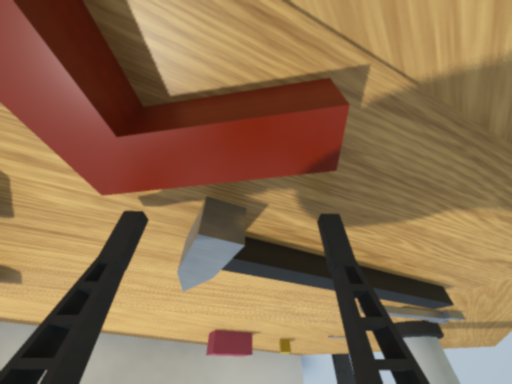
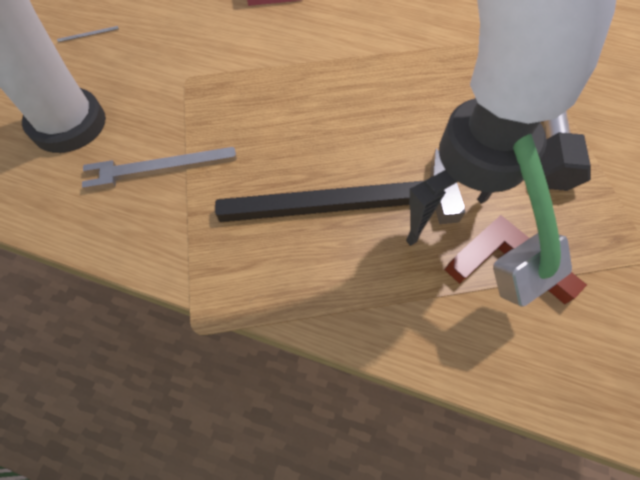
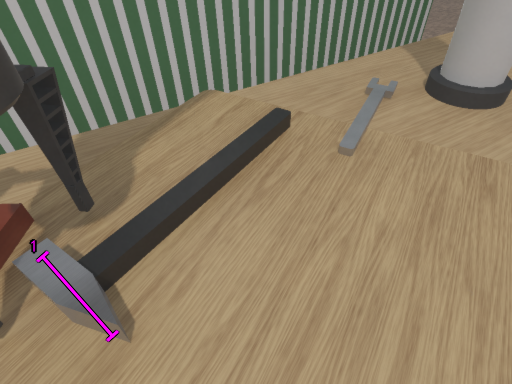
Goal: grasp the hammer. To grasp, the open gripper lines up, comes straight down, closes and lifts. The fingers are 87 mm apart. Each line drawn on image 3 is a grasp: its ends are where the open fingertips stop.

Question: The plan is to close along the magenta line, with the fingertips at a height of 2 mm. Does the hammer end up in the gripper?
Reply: No
